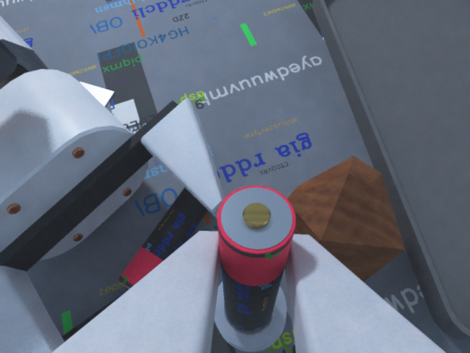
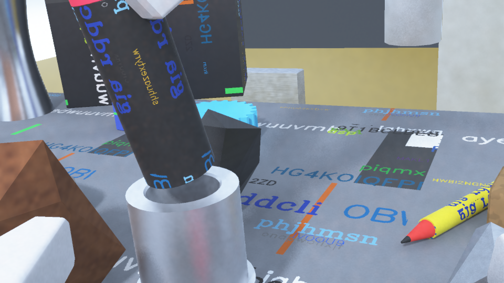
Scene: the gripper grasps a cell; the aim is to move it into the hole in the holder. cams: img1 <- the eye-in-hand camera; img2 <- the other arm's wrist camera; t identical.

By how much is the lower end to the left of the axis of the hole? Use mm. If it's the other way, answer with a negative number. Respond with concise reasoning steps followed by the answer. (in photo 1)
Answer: Lower end at x=248, y=305, hole at x=249, y=306
Gap along the axis ≈ 4.7 mm
Pushed straight in, it lands at x=249, y=306
Its miss has a component of 0.3 px to the left
Scale that way ≈ 2.55 px/mm
Offset = 0.3 / 2.55 = 0.1 mm
So: 0.1
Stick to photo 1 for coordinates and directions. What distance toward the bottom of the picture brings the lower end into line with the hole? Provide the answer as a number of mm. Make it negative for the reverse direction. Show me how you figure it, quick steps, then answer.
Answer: Lower end at x=248, y=305, hole at x=249, y=306
Gap along the axis ≈ 4.7 mm
Pushed straight in, it lands at x=249, y=306
Its miss has a component of 0.0 px toward the top of the picture
Scale that way ≈ 2.72 px/mm
Offset = 0.0 / 2.72 = 0.0 mm
So: 0.0
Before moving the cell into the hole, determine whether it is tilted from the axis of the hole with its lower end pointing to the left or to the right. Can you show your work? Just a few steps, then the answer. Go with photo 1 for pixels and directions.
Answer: Lower end at x=248, y=305
50 mm back along its center line: x=254, y=245
If it were straight, that would be at x=244, y=287
The difference has a component of 10.0 px to the right
At about 3.89 px/mm, that's 10.0 / 3.89 = 2.6 mm
Its upper end leans asin(2.6 / 50) = 3° that way, so its lower end points to the left
So: left
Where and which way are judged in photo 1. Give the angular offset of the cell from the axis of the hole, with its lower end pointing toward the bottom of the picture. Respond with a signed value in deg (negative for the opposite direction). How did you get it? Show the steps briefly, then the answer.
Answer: Lower end at x=248, y=305
50 mm back along its center line: x=254, y=245
If it were straight, that would be at x=244, y=287
The difference has a component of 42.1 px toward the top of the picture
At about 3.95 px/mm, that's 42.1 / 3.95 = 10.7 mm
Its upper end leans asin(10.7 / 50) = 12° that way, so its lower end points toward the bottom of the picture
So: 12
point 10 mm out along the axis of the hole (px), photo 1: x=248, y=304
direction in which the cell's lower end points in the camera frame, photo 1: [0.00, 0.61, 0.79]
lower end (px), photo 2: x=180, y=169
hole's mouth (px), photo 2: x=182, y=186
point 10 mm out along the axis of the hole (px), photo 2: x=177, y=150
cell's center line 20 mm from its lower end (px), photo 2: x=153, y=98
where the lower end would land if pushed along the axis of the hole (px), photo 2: x=183, y=186
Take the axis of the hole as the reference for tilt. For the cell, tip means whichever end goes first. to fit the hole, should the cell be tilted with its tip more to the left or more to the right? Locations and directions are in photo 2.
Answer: left
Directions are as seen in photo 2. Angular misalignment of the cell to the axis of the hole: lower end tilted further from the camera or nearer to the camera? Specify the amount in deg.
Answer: 4° further
